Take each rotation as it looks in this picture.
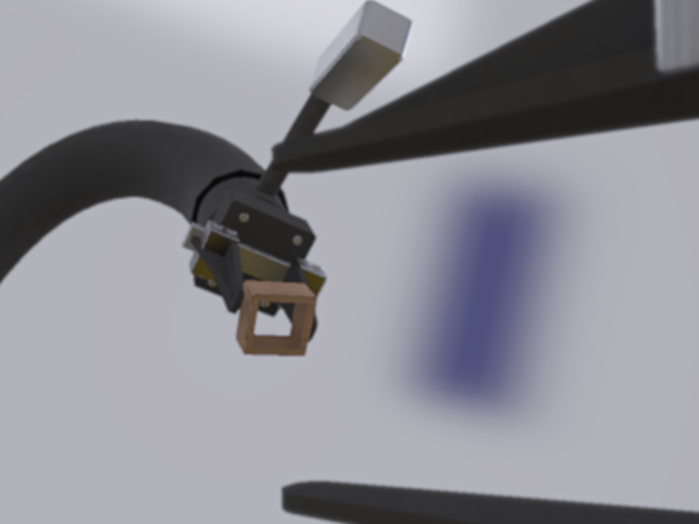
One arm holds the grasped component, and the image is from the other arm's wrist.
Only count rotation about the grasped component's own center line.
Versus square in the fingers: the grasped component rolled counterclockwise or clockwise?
counterclockwise
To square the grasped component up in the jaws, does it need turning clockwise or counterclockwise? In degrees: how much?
clockwise, 17 degrees
